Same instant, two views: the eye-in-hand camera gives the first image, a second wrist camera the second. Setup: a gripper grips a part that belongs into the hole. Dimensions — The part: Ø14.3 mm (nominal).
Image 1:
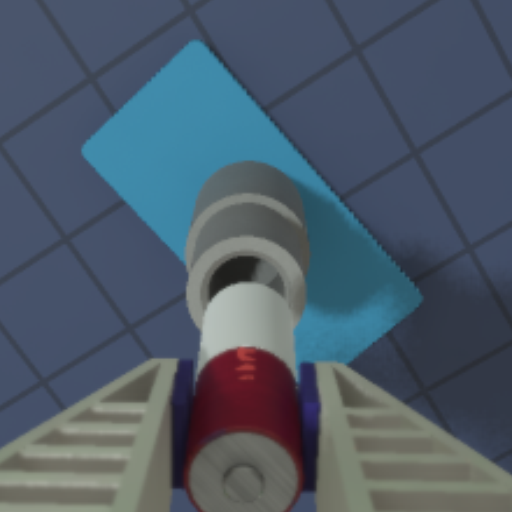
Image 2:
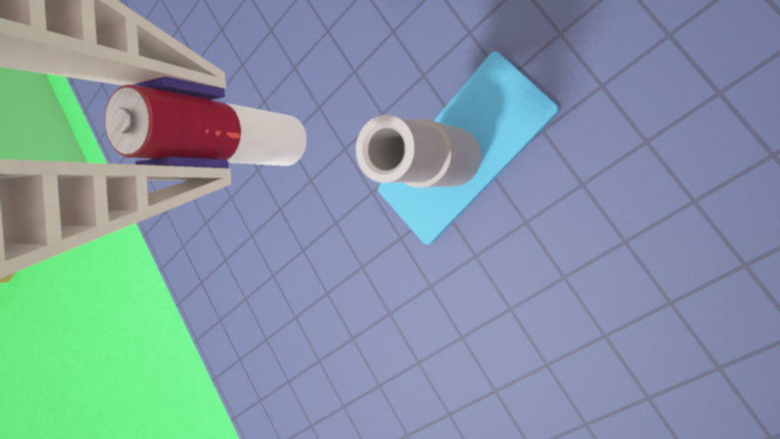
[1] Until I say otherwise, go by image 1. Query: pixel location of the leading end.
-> x=248, y=324

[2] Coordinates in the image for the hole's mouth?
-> x=246, y=295

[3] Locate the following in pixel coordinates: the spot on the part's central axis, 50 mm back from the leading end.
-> x=243, y=480

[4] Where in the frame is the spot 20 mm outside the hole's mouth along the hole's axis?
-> x=245, y=328

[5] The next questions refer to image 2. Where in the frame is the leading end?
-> x=287, y=140

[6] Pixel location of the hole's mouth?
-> x=384, y=149

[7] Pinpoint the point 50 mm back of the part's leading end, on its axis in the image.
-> x=126, y=121

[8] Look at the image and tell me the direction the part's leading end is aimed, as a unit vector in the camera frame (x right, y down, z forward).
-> [0.44, -0.07, 0.89]

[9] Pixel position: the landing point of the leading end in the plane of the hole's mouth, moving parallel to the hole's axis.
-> x=363, y=149

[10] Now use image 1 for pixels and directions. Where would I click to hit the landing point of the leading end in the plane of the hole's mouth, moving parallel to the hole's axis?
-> x=250, y=253

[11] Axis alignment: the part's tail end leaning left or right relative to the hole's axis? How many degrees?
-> left, 0.1 deg

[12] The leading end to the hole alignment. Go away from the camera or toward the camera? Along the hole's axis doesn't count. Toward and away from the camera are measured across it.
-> away

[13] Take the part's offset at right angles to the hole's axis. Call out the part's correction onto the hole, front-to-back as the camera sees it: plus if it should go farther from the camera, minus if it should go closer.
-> +8 mm

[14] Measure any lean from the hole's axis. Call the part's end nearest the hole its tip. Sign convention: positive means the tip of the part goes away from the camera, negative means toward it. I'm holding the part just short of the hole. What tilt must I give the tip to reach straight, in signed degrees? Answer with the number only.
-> 2.7

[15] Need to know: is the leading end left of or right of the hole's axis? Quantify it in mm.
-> 0 mm

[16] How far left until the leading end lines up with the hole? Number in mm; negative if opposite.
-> 0
